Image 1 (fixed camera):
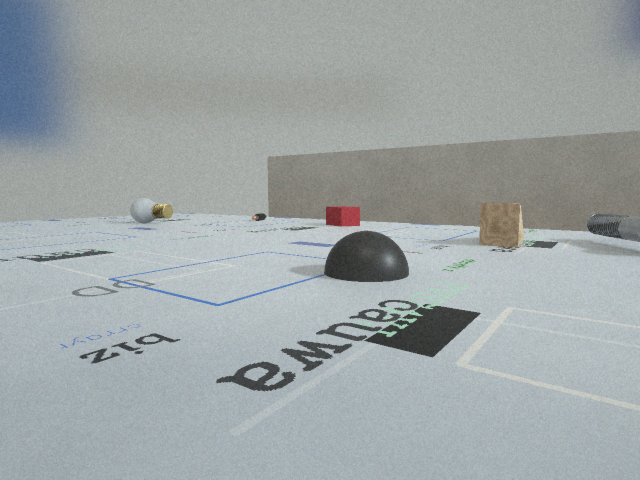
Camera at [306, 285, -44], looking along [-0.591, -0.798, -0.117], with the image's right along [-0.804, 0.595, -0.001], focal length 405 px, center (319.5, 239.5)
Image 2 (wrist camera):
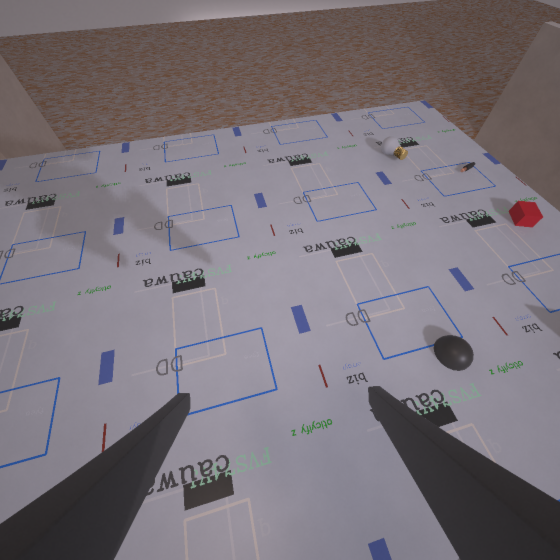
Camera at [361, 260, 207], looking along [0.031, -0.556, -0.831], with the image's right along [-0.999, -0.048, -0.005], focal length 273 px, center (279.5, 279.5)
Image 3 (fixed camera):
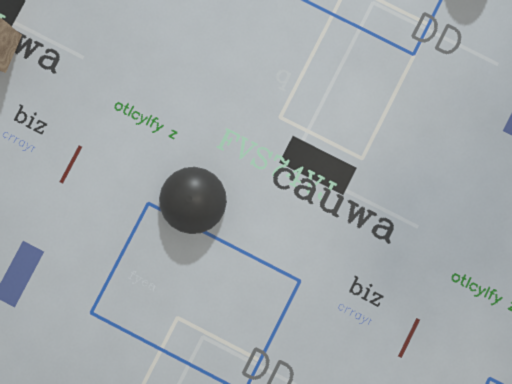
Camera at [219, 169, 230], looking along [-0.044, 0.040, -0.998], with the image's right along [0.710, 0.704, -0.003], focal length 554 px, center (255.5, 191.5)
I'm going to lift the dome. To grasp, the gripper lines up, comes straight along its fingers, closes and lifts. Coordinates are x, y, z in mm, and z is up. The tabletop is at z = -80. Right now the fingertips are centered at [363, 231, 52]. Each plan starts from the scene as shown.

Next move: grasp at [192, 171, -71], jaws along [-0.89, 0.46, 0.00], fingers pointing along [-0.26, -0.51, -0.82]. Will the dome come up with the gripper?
No

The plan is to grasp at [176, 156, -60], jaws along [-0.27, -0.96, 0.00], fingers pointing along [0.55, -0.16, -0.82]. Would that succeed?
No
